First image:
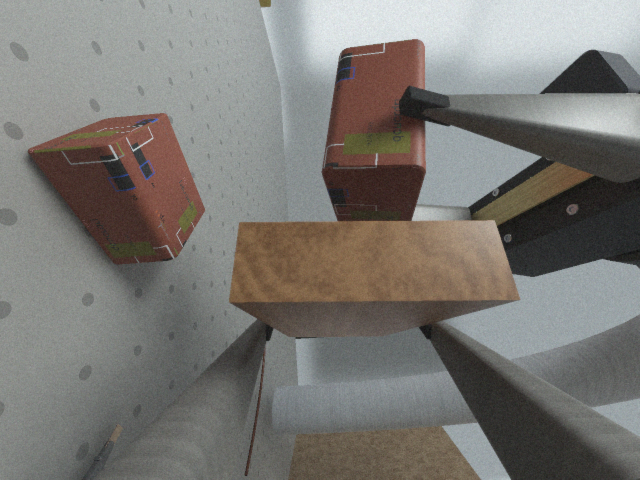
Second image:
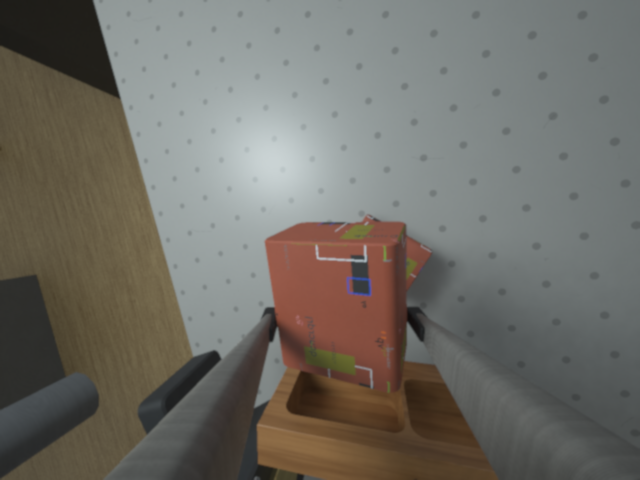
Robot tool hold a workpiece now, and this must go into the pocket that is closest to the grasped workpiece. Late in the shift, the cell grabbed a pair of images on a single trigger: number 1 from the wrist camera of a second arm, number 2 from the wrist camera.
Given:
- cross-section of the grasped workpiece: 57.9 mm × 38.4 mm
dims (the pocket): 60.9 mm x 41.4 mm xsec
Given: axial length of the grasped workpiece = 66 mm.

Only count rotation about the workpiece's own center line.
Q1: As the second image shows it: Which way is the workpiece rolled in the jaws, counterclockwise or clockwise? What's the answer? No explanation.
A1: Clockwise
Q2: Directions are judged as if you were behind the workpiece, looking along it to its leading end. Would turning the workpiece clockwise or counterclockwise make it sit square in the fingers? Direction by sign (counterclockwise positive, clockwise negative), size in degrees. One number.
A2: 24
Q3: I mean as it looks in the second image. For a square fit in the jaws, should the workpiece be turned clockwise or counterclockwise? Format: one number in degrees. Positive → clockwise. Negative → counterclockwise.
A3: -24
